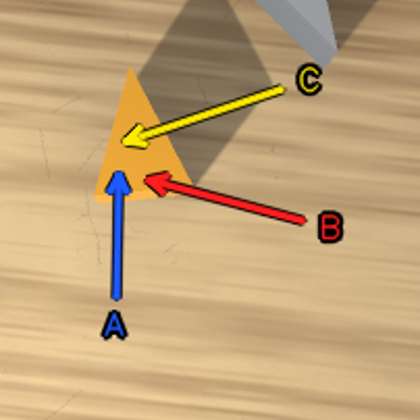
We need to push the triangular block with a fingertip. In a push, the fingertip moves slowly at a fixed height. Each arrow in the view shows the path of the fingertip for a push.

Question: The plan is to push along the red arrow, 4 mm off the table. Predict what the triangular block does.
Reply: It slides, and turns clockwise by about 30° (seen from above).
